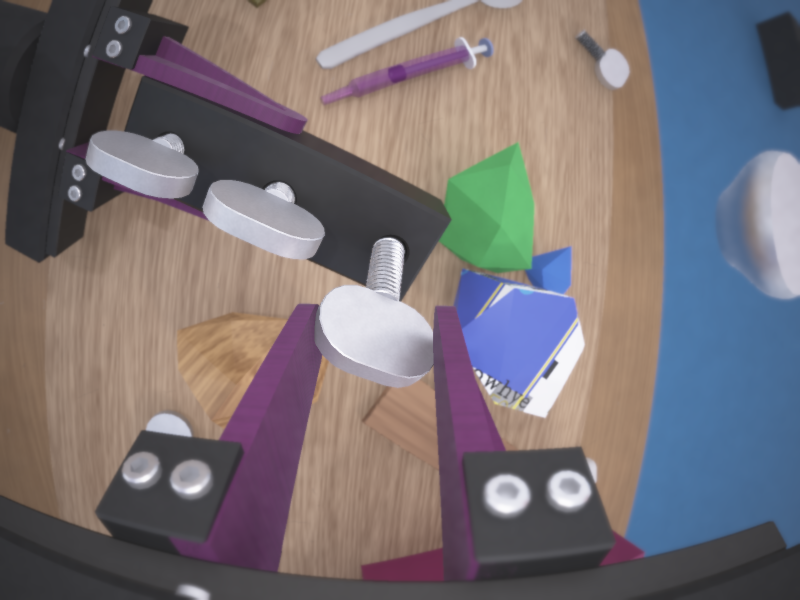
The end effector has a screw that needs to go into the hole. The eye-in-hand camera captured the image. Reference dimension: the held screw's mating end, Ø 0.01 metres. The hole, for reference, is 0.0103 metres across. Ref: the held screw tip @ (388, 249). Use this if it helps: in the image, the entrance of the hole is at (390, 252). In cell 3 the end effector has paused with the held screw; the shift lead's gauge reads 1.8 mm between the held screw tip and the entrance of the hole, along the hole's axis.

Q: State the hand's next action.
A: Swing the screw's back end 9° right and 19° toward the camera, pivoting on its tip. Shift the screw 0.5 mm right and 1.9 mm away from the camera. Then slide it straight in.
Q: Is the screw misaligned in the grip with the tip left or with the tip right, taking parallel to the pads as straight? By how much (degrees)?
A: Right, 3°
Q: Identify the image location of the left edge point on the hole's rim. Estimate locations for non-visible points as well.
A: (374, 253)
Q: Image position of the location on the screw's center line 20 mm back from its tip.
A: (381, 297)
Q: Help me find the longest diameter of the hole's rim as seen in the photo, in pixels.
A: 33 px
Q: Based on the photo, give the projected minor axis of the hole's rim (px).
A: 30 px
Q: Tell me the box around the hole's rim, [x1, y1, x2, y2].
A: [374, 237, 406, 267]
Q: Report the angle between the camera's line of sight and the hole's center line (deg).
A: 23°
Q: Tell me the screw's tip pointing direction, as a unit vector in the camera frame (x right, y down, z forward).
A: [0.07, -0.75, 0.66]
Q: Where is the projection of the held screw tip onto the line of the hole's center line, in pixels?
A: (390, 254)
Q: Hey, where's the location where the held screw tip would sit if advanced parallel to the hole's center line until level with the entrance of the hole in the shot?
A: (388, 246)
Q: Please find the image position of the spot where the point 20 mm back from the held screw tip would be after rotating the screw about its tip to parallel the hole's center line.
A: (391, 277)
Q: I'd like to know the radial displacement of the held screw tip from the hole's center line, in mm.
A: 2.0 mm
